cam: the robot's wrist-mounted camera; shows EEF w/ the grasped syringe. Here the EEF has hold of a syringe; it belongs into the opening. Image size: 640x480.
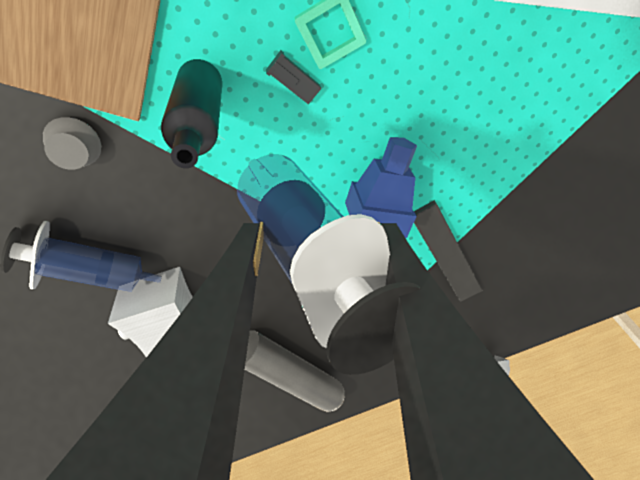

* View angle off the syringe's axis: 33°
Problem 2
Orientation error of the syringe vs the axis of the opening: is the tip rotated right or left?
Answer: Left
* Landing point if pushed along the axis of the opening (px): (253, 149)
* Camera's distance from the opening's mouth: 18.3 cm
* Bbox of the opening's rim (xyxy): [176, 149, 192, 163]
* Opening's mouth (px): (184, 156)
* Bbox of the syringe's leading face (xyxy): [248, 158, 259, 169]
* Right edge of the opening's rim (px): (192, 157)
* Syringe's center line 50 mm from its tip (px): (313, 243)
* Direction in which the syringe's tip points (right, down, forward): [-0.44, -0.56, 0.70]
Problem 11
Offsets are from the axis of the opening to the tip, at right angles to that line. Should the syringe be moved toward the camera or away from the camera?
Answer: away from the camera
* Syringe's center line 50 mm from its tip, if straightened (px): (258, 250)
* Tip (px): (254, 164)
